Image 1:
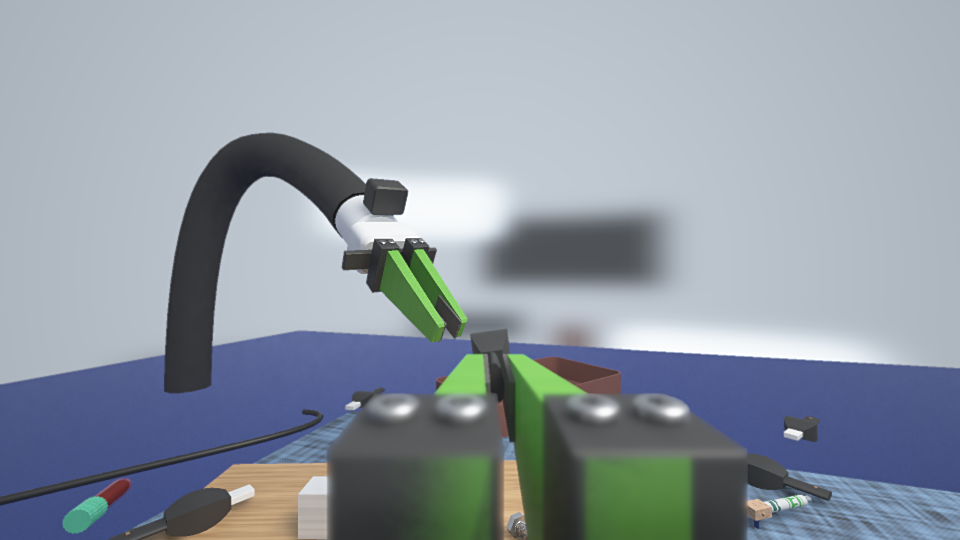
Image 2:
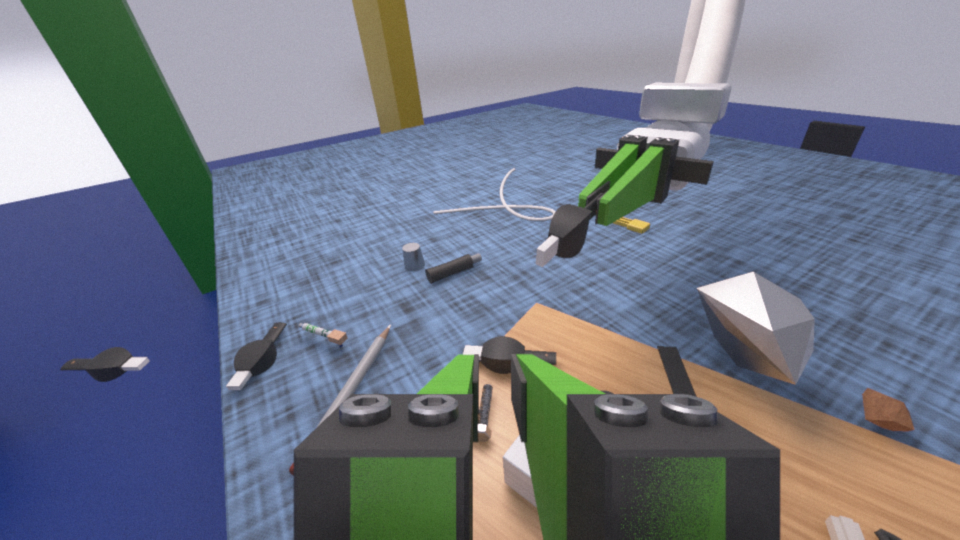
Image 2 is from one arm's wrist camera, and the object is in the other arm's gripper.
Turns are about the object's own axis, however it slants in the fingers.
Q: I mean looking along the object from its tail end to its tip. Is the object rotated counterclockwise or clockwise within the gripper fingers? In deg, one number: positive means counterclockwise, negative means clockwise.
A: 8

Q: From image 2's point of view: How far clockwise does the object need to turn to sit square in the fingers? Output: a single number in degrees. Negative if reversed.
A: -8

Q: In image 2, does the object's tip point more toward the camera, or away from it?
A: Toward
